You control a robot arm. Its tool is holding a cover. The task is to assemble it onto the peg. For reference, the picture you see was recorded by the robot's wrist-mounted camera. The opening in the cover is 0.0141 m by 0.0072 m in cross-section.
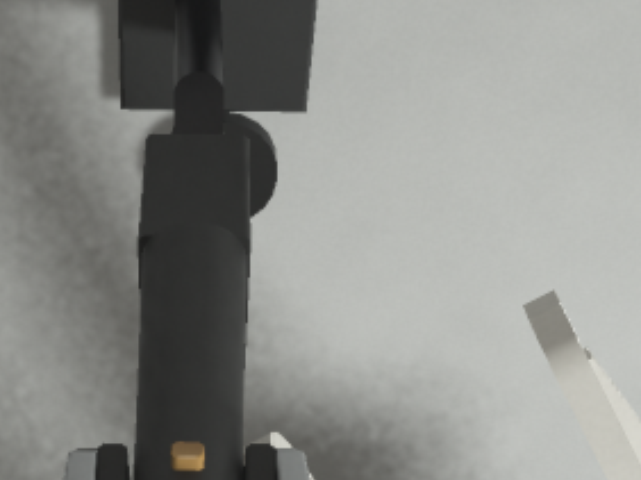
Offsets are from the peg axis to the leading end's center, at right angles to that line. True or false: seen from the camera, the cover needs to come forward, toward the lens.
False

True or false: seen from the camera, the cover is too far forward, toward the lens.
True
